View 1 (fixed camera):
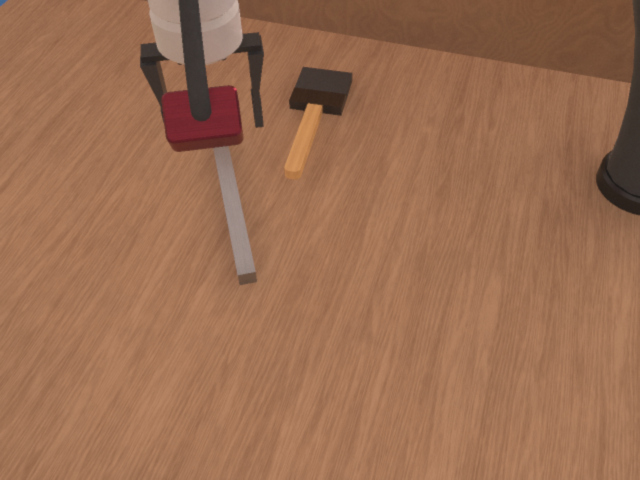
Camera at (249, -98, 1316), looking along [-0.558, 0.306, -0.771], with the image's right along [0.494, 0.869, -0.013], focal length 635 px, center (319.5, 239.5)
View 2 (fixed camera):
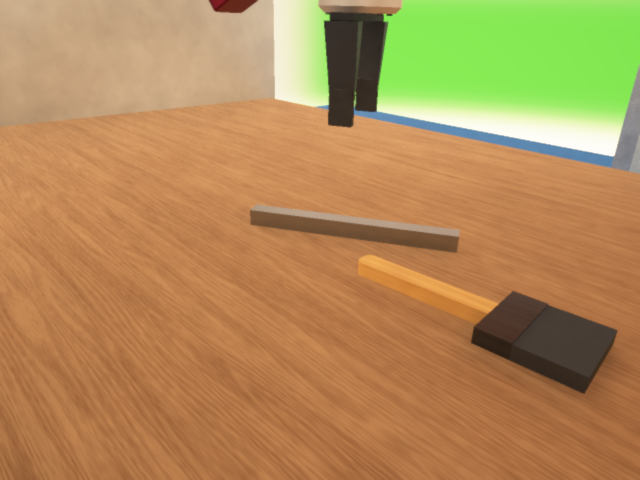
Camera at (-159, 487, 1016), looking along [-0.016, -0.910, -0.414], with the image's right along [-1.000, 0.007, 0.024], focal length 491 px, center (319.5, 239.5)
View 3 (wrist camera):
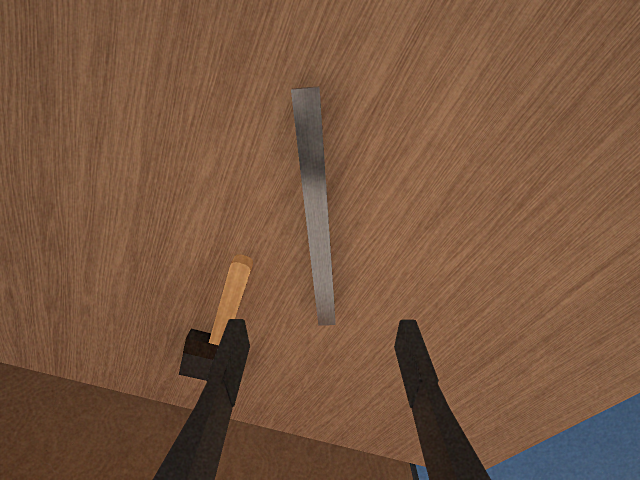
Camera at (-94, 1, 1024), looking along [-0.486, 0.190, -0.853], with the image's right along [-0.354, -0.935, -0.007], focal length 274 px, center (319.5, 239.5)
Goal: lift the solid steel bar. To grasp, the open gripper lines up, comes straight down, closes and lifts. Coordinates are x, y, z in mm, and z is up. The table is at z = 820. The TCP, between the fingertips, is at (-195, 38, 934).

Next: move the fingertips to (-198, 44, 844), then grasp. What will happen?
The fingers miss it, and close on air.

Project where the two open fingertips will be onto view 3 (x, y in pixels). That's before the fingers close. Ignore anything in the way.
(270, 243) and (363, 243)

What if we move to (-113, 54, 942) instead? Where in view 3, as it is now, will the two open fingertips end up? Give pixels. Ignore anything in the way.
(79, 204) and (300, 204)

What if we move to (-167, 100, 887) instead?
(156, 268) and (271, 268)

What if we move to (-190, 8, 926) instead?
(303, 298) and (452, 298)

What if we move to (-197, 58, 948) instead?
(205, 370) and (362, 370)
